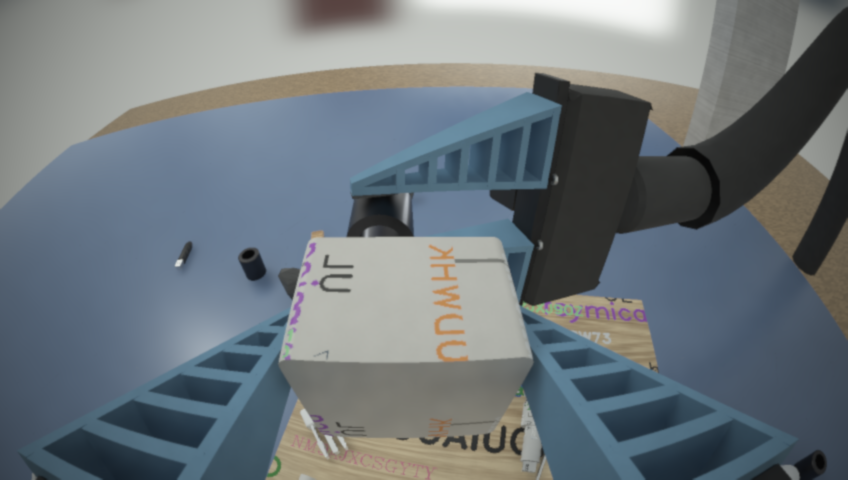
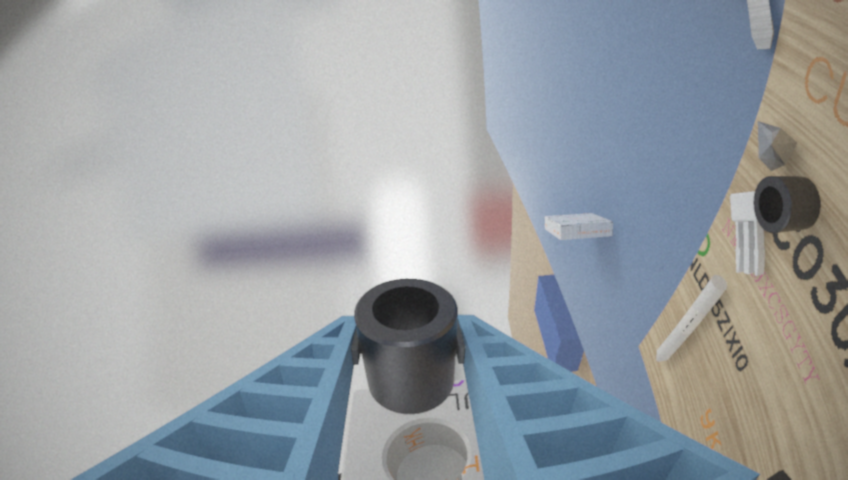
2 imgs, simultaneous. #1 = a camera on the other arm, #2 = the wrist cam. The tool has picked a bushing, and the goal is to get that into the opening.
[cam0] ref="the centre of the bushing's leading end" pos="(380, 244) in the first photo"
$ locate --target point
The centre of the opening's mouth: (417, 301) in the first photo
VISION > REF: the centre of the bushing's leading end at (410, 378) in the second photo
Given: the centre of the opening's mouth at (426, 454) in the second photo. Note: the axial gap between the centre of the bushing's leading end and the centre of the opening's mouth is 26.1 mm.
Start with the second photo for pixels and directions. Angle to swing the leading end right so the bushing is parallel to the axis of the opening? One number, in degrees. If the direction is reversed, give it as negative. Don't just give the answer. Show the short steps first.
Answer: Leading end at (410, 378)
20 mm back along its center line: (407, 331)
If it were straight, that would be at (398, 332)
The difference has a component of 8.3 px right
At about 3.86 px/mm, that's 8.3 / 3.86 = 2.2 mm
Its rear end leans asin(2.2 / 20) = 6° that way, so its leading end points left
Answer: +6

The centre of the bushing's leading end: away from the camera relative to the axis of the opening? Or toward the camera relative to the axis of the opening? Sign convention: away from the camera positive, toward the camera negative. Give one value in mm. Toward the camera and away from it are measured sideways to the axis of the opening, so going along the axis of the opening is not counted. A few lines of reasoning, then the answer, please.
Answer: The second photo: leading end at (410, 378), opening at (426, 454)
The first photo: leading end at (380, 244), opening at (417, 301)
Let g be the gap along the axis, d the offset away from the second photo's camera, and s the offset to the right in the second photo
s ≈ 1.9 mm
In the second photo it looks 23.0 mm out along the axis: 0.44 g + 0.9 d - 0.02 s = 23.0
In the first photo it looks 21.3 mm out along the axis: 0.78 g + 0.16 d - 0.6 s = 21.3
Solving: g = 26.1 mm, d = 12.8 mm
Answer: +12.8
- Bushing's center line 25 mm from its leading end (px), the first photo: (382, 209)
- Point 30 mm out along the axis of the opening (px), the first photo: (415, 238)
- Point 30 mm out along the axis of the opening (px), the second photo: (411, 408)
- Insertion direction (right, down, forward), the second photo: [0.13, 0.85, 0.51]
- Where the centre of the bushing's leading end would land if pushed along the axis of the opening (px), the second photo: (422, 422)
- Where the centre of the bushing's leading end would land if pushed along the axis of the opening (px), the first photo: (376, 299)

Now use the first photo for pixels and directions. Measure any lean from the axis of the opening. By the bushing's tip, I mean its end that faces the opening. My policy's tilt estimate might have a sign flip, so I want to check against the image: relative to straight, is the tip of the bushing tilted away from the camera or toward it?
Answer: The tip is tilted toward the camera.

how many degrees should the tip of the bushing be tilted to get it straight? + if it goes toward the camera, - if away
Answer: -6°
